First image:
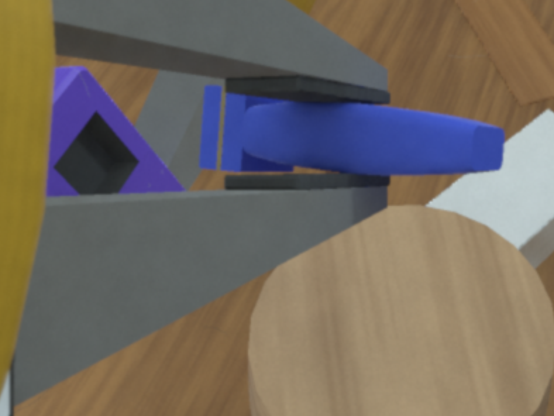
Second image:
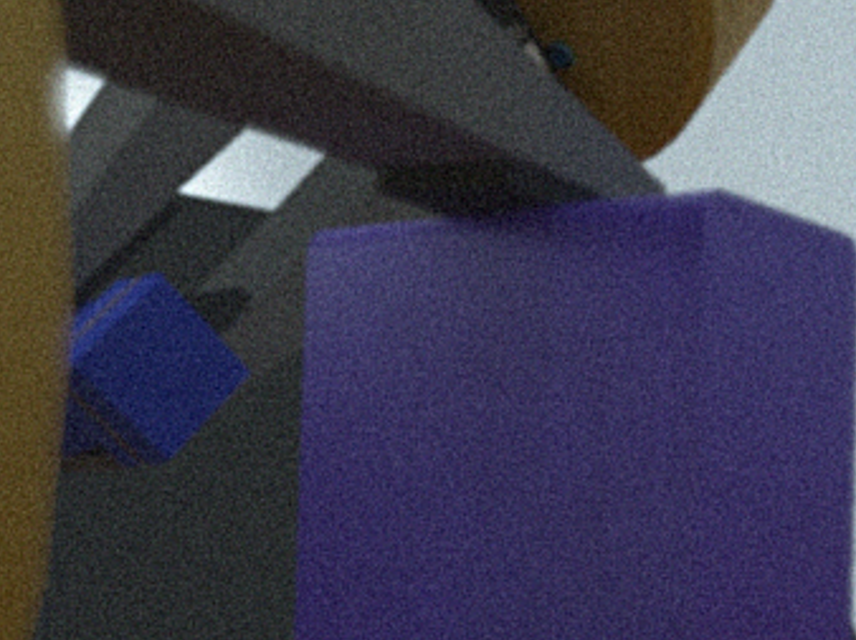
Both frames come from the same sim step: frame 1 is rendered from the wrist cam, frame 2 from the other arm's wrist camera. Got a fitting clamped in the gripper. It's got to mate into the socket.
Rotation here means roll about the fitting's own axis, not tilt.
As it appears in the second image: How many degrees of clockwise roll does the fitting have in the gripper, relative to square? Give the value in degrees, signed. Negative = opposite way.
0
